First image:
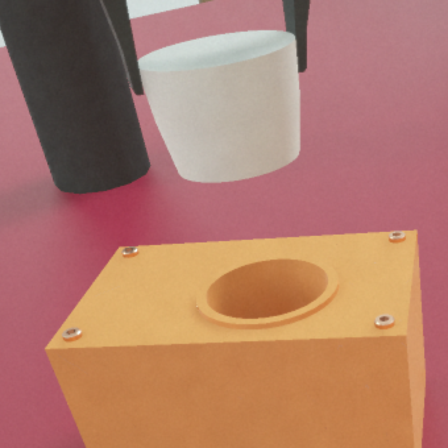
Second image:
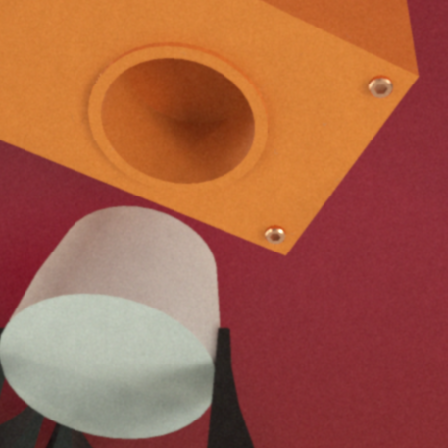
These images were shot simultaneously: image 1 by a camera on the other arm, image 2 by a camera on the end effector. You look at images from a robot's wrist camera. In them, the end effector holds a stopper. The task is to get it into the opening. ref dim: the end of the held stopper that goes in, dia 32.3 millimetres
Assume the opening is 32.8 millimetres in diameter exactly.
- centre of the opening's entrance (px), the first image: (267, 287)
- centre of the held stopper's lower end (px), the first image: (239, 160)
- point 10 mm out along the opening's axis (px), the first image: (260, 251)
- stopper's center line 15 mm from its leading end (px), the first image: (224, 90)
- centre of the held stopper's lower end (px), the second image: (138, 266)
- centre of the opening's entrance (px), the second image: (177, 124)
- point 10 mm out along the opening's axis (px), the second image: (170, 153)
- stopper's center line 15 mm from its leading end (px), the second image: (119, 331)
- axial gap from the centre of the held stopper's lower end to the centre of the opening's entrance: 35 mm
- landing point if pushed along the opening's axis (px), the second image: (171, 146)
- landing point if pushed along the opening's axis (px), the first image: (266, 298)
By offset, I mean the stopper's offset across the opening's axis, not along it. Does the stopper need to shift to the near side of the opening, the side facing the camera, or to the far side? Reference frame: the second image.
near
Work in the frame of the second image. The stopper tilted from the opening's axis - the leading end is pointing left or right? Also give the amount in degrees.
1° right
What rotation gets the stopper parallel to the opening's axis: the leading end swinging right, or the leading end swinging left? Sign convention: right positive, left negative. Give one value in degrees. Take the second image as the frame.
-1
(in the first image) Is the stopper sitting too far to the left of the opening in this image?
Yes
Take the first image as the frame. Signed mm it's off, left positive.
1 mm
